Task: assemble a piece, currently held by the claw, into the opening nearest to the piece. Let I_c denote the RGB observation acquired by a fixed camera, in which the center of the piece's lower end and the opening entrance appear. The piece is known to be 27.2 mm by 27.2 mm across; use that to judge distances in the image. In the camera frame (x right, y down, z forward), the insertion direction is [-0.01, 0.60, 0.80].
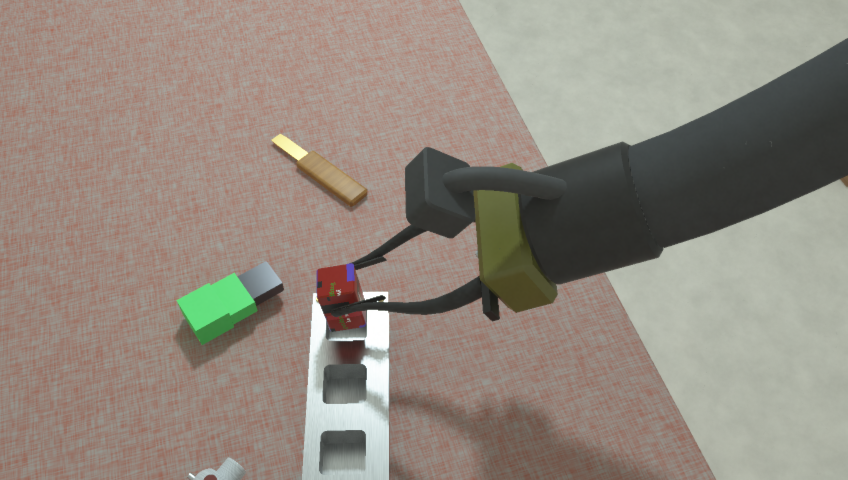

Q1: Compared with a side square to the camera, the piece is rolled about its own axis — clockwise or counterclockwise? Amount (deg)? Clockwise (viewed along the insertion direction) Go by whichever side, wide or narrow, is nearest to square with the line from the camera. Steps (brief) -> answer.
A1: Across its lower end, its midline runs from [331, 317] to [364, 312]
Square to the camera, that would run from [331, 321] to [364, 309]
So it's rolled about 15° clockwise
Final answer: Clockwise, 15 deg
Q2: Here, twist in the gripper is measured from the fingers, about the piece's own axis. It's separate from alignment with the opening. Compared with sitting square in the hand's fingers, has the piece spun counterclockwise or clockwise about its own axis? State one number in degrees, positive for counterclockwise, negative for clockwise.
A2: +5
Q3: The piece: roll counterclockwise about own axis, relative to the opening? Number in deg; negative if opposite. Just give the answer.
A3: +3
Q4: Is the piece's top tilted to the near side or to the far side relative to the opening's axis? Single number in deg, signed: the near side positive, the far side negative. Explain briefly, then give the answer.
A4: Lower end at [348, 315]
30 mm back along its center line: [339, 290]
If it were straight, that would be at [345, 293]
The difference has a component of 3.7 px to the far side
At about 1.17 px/mm, that's 3.7 / 1.17 = 3.2 mm
Its top leans asin(3.2 / 30) = 6° that way, so its lower end points to the near side
Final answer: -6
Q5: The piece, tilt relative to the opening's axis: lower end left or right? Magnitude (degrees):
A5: Right, 8 deg
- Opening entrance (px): [346, 322]
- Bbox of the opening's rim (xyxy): [325, 304, 367, 340]
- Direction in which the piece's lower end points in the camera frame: [0.14, 0.65, 0.74]
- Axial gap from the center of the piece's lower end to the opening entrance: 12.8 mm
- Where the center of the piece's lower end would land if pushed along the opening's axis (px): [349, 324]
